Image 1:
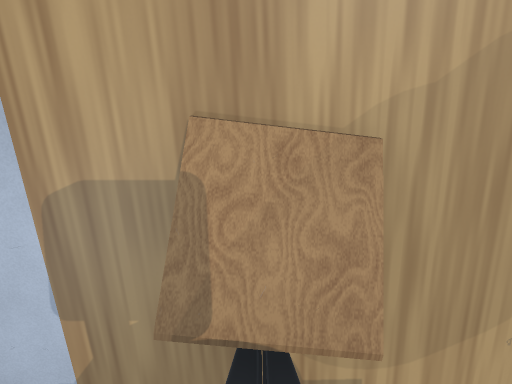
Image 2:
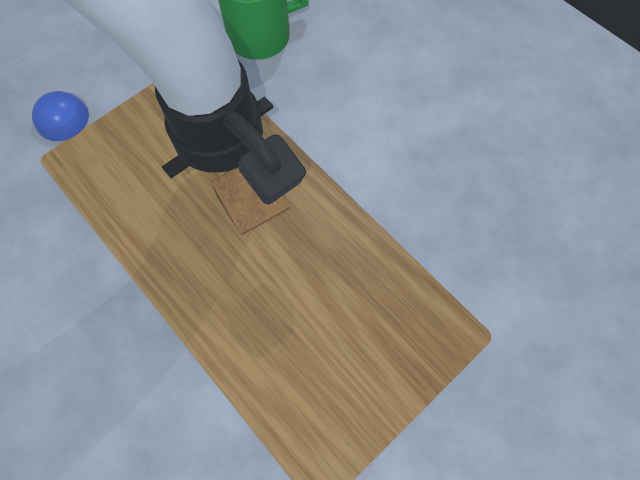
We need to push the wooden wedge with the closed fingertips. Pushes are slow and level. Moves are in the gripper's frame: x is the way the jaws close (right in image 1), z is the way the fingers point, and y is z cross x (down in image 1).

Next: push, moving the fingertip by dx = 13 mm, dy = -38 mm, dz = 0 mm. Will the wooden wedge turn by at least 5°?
Yes.

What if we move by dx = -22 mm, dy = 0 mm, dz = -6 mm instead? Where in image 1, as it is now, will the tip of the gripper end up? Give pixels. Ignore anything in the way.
(193, 364)

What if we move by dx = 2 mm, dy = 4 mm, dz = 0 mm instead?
(267, 357)

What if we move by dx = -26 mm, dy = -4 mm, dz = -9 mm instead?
(176, 359)

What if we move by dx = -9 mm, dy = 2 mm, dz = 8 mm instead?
(237, 336)
